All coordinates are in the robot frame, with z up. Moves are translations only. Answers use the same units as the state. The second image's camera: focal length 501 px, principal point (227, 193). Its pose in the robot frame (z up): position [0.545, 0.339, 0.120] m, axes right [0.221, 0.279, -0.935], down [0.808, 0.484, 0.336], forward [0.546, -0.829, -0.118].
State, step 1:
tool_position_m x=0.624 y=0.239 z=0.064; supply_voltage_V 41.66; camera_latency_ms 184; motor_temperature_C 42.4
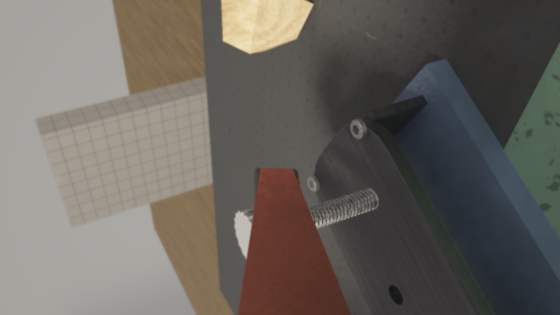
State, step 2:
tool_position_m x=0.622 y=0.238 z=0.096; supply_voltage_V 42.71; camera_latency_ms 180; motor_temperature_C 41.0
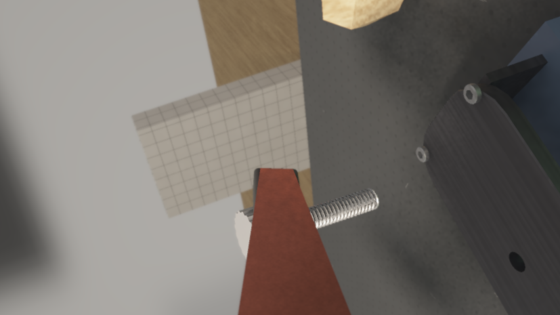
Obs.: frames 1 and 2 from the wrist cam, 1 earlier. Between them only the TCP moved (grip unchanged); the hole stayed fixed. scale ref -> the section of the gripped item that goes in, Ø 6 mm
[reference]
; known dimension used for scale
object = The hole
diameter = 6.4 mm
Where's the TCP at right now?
x=0.622 y=0.238 z=0.096
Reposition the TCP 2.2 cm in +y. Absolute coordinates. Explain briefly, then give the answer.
Now at x=0.622 y=0.238 z=0.096
Move by x=0.000 y=0.022 z=0.000
x: 0.622 + 0.000 = 0.622
y: 0.238 + 0.022 = 0.260
z: 0.096 + 0.000 = 0.096
Answer: x=0.622 y=0.260 z=0.096
